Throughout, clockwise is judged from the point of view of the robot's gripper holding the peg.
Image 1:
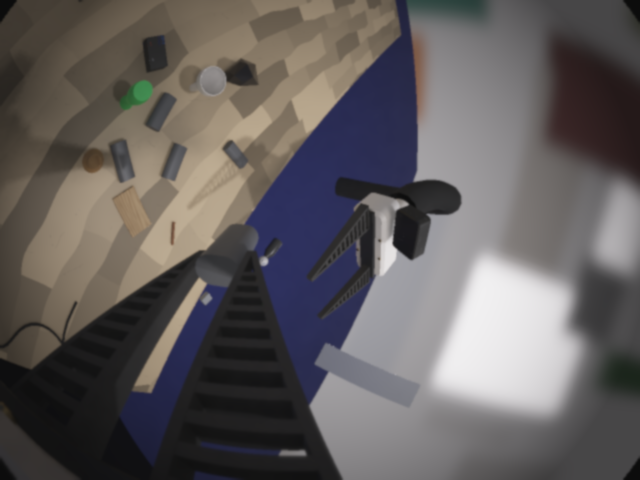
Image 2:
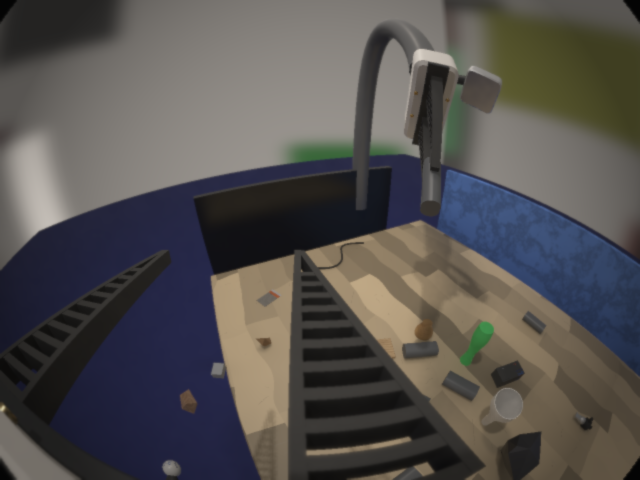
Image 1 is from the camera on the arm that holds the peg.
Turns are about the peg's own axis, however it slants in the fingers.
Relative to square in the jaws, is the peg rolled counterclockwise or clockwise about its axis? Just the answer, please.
Clockwise
